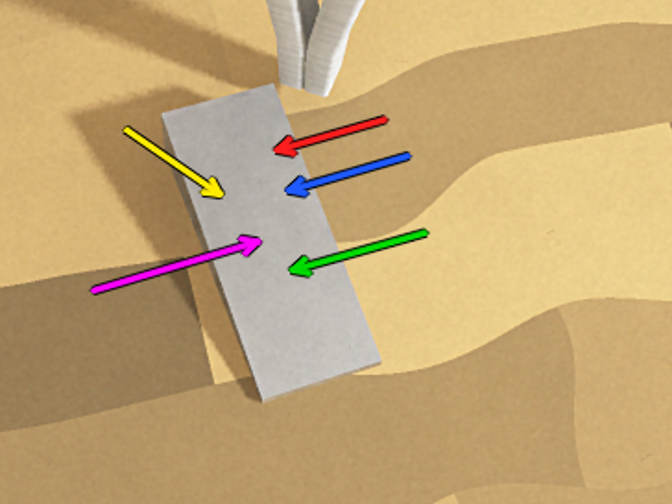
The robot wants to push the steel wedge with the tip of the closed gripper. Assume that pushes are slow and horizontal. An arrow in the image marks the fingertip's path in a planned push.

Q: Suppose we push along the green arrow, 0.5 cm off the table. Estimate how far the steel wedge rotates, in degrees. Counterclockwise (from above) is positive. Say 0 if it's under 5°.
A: -27

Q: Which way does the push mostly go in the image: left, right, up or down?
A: left
